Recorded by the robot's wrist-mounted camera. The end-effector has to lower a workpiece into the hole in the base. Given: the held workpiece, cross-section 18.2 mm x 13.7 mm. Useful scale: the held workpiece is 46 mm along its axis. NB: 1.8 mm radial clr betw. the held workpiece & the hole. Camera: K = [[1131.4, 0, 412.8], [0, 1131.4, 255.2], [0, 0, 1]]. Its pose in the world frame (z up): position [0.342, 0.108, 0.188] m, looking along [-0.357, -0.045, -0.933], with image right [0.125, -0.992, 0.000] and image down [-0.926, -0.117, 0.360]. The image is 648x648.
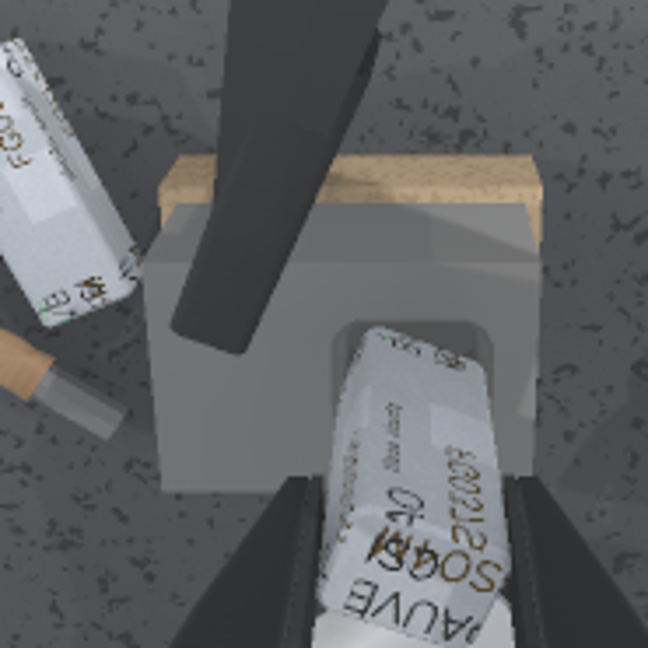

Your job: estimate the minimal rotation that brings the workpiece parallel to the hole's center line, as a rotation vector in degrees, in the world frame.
[0, -1, 0]

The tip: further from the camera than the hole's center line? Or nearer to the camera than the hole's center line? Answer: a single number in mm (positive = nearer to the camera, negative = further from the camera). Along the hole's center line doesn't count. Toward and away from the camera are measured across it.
2.0

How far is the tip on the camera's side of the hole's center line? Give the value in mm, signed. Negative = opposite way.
2.0

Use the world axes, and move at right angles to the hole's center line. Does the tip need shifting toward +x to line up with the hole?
No

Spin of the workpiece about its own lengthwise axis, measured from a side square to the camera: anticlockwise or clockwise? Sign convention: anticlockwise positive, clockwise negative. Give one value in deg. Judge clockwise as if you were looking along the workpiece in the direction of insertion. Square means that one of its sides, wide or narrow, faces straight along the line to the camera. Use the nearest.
-22

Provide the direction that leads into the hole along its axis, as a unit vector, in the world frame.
[0.00, 0.00, -1.00]

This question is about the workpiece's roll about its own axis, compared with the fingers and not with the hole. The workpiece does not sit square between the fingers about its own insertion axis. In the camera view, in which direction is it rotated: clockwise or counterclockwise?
Clockwise

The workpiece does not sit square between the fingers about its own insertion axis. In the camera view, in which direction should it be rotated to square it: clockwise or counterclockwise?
Counterclockwise

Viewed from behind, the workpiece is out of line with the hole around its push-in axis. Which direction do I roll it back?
Counterclockwise

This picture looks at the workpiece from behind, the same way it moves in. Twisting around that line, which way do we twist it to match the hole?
Counterclockwise.

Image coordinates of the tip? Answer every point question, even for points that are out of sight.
[411, 383]

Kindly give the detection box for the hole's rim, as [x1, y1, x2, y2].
[337, 326, 487, 431]

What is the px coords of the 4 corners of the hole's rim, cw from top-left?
[337, 326], [487, 326], [484, 431], [340, 431]

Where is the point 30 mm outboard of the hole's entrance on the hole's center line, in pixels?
[412, 492]

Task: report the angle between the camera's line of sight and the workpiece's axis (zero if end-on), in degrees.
27 degrees

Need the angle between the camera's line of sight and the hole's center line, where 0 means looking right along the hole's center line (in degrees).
27 degrees

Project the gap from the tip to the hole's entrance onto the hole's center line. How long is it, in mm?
5.0 mm

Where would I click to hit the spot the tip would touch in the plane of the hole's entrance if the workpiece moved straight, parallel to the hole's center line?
[411, 367]

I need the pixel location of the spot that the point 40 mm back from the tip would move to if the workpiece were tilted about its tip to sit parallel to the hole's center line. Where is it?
[411, 552]

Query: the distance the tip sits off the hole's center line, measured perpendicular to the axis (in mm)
2.0 mm
